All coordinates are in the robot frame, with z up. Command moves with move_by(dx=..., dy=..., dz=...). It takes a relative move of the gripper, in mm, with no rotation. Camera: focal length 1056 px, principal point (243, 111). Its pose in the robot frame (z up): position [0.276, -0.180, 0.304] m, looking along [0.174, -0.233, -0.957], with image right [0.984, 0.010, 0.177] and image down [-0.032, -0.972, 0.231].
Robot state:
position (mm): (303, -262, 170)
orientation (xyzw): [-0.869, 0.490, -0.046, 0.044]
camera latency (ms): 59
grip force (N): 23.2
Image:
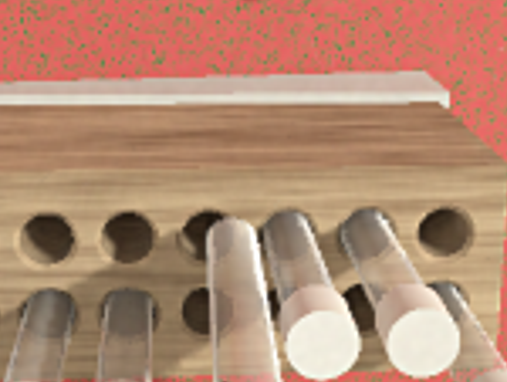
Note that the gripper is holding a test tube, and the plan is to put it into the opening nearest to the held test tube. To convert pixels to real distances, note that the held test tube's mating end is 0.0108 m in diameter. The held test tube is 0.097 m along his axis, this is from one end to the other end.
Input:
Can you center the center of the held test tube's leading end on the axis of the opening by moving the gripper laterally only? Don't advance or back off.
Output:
move_by(dx=-5, dy=-3, dz=0)
